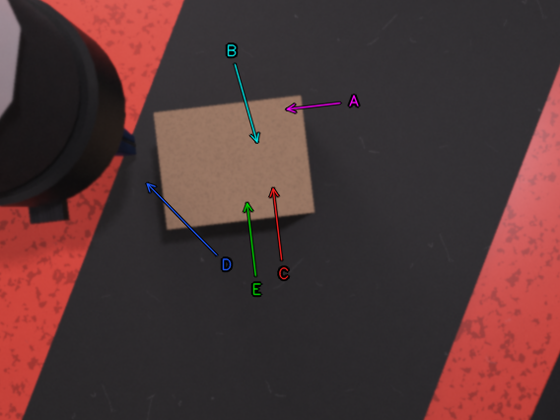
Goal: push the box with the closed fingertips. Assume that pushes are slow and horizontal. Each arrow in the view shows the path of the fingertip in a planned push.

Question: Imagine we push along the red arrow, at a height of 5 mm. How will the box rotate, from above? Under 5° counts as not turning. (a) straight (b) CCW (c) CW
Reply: b

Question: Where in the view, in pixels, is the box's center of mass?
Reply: (242, 168)

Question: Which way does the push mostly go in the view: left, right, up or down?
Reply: up

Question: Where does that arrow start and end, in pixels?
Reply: From (281, 260) to (273, 188)
